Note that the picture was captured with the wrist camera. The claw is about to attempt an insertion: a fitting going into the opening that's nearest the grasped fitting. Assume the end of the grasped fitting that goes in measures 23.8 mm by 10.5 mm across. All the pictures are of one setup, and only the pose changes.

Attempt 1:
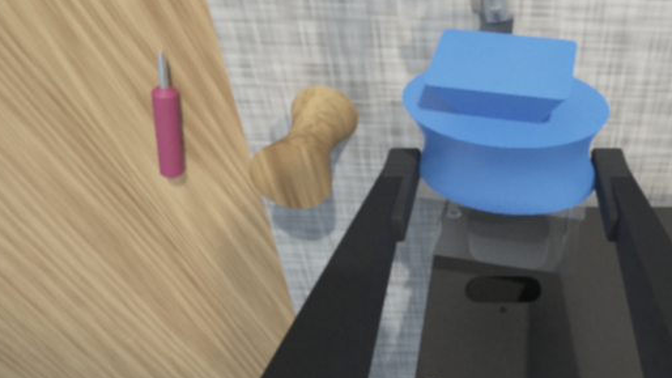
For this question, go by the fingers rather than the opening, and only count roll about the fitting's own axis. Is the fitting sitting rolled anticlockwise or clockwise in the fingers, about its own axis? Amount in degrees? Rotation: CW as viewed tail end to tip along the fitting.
10° clockwise
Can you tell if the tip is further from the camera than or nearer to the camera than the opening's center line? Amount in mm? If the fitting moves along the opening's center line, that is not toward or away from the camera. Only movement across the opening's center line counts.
4.5 mm further
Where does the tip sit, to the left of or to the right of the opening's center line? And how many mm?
1.7 mm right
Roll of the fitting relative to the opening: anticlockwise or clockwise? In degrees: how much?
10° clockwise

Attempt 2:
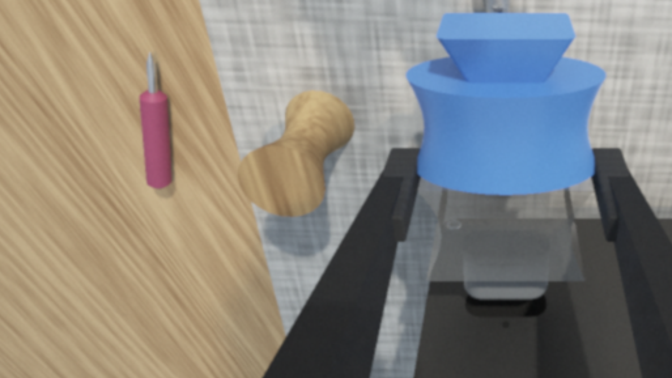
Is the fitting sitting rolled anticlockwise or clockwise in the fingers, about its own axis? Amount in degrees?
0°
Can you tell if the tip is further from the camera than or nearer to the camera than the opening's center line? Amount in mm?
0.0 mm
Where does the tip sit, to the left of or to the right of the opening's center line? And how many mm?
0.0 mm
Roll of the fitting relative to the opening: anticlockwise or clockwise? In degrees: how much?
0°

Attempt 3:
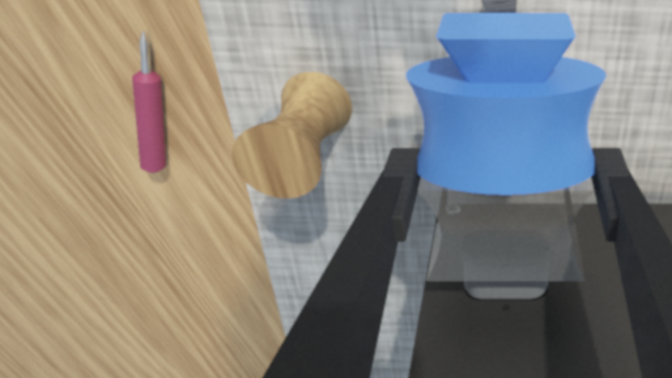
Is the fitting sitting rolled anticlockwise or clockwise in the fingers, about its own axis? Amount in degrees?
0°
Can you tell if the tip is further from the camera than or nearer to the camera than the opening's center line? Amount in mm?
0.0 mm
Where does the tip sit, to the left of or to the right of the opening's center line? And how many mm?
0.0 mm
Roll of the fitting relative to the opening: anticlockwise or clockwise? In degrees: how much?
0°

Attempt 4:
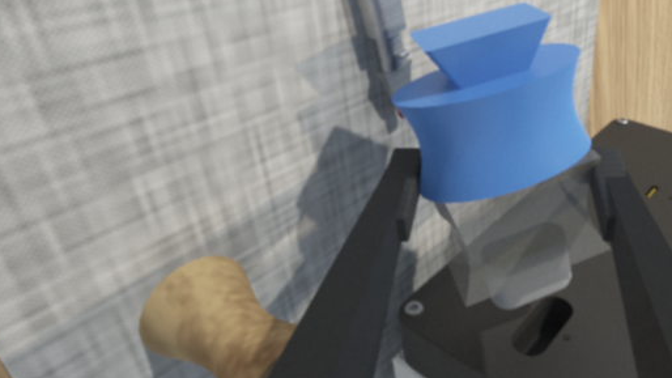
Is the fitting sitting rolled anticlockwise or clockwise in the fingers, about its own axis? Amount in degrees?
20° anticlockwise
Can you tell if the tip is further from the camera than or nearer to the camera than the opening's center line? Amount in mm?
2.1 mm further
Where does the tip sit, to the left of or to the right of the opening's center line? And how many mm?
3.7 mm left
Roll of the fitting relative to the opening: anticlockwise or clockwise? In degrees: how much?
34° clockwise

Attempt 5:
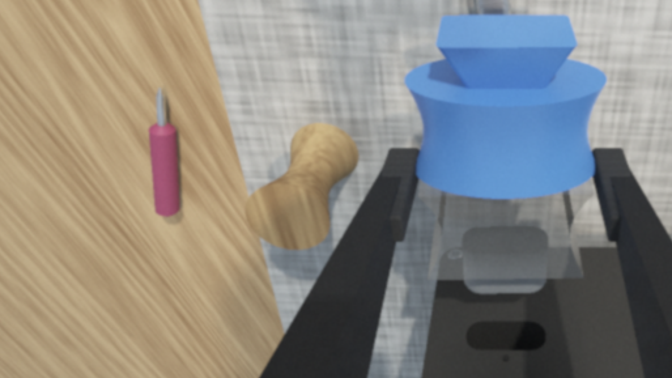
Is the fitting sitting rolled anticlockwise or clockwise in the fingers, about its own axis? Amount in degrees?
1° anticlockwise
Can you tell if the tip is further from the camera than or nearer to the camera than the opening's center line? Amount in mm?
4.9 mm further
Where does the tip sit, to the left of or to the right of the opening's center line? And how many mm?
0.3 mm left
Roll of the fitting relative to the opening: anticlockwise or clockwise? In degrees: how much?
1° anticlockwise

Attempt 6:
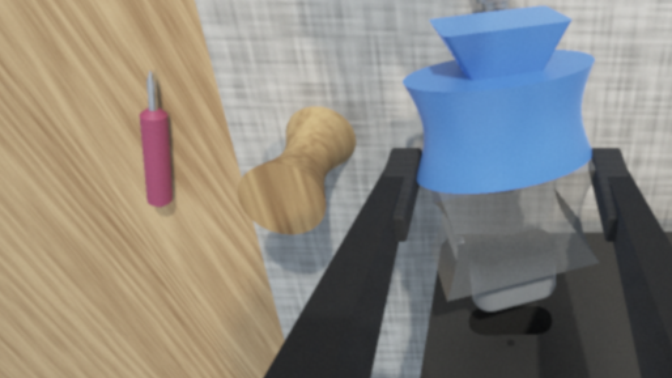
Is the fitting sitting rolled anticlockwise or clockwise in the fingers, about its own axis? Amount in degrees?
17° anticlockwise
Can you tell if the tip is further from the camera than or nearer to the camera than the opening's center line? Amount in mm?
1.4 mm further
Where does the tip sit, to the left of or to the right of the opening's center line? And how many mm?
1.2 mm right
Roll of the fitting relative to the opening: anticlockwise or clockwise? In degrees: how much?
17° anticlockwise

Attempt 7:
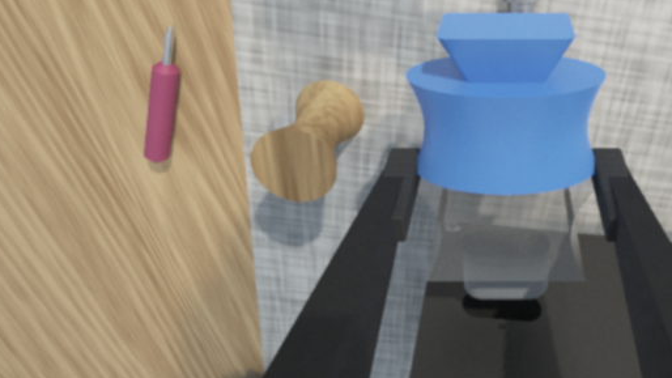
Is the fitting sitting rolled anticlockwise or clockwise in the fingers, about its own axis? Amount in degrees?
0°
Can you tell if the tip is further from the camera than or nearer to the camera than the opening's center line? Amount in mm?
2.4 mm nearer
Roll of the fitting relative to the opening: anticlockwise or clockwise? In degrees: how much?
0°

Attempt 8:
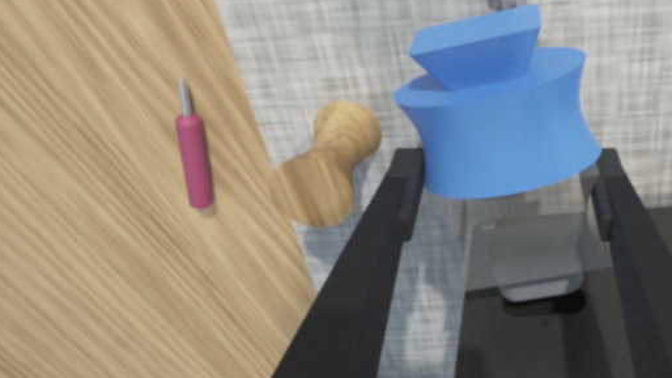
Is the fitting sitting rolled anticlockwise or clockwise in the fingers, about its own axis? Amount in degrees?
0°
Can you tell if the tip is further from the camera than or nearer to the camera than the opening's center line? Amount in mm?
2.4 mm further
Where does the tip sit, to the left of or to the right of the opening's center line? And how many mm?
0.2 mm left
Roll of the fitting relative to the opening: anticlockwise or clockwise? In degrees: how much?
2° anticlockwise
